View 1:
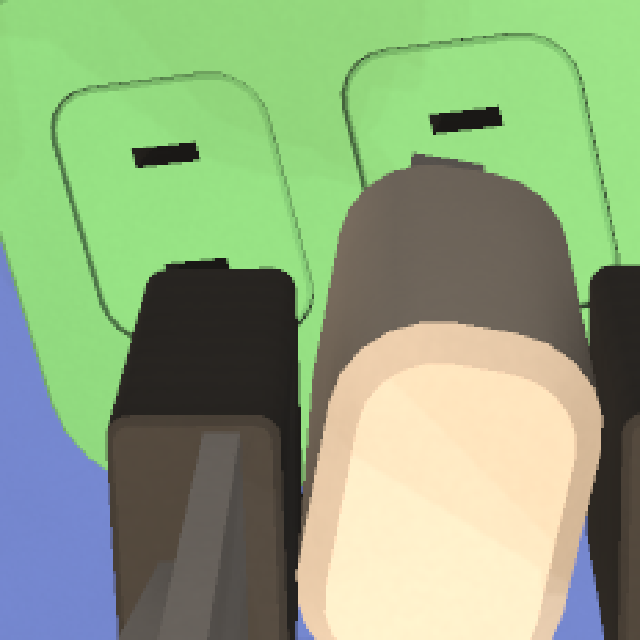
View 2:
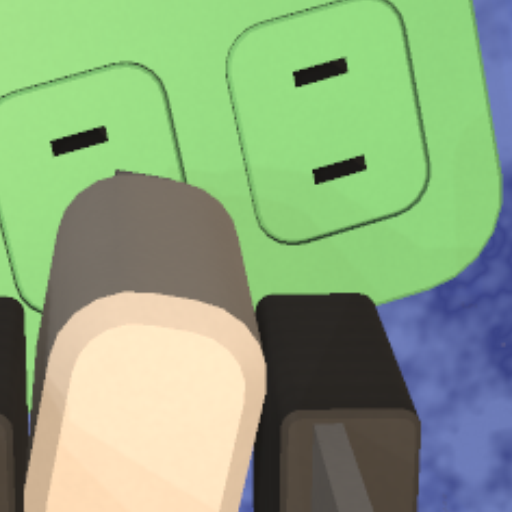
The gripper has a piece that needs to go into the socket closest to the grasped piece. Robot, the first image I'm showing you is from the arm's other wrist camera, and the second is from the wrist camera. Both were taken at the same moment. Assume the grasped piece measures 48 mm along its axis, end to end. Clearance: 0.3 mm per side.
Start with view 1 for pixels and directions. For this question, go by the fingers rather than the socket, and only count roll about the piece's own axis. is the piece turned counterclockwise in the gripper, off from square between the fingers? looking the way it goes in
no
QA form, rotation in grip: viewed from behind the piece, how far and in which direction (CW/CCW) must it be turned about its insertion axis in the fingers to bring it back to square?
11° CCW
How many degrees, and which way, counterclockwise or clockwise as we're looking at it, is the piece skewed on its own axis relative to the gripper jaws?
11 degrees clockwise
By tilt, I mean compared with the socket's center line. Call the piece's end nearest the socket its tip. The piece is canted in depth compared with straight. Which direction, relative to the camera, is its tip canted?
Away from the camera
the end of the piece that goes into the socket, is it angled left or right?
left
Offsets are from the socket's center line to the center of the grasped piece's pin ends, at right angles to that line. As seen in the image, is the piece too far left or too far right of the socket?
Too far left
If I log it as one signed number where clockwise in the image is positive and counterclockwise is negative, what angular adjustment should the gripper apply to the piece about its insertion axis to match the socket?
-23°
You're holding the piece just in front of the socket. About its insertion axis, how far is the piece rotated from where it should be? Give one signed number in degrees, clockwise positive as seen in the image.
+23°
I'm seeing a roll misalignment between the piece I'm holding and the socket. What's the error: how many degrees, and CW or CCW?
23° CW
